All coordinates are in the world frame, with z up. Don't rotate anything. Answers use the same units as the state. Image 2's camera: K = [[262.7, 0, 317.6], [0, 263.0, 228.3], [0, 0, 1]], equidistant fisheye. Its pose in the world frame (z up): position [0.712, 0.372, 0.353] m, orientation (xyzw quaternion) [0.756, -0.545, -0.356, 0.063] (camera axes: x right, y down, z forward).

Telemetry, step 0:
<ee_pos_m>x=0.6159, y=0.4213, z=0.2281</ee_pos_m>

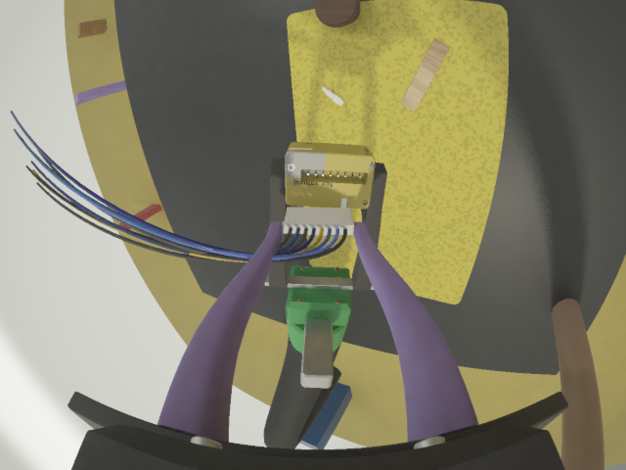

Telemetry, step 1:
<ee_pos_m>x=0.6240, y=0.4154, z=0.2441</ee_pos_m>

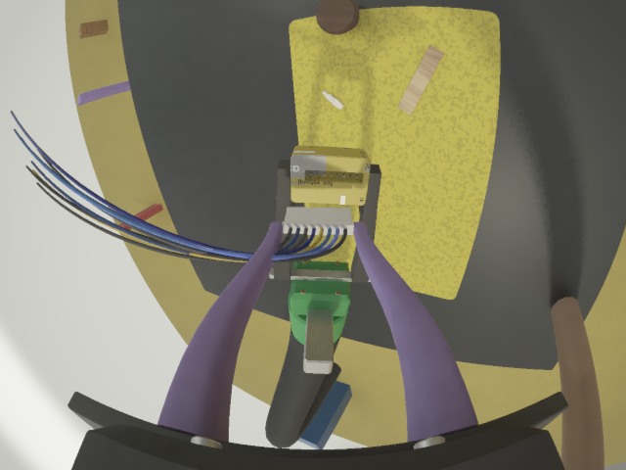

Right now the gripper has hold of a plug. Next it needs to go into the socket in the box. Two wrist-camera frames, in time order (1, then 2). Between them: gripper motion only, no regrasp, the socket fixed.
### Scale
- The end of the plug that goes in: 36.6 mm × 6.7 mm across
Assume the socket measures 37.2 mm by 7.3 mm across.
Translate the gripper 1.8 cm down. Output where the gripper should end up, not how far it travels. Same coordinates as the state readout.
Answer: x=0.6240, y=0.4154, z=0.2261

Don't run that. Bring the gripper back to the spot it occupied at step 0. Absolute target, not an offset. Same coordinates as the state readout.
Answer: x=0.6159, y=0.4213, z=0.2281
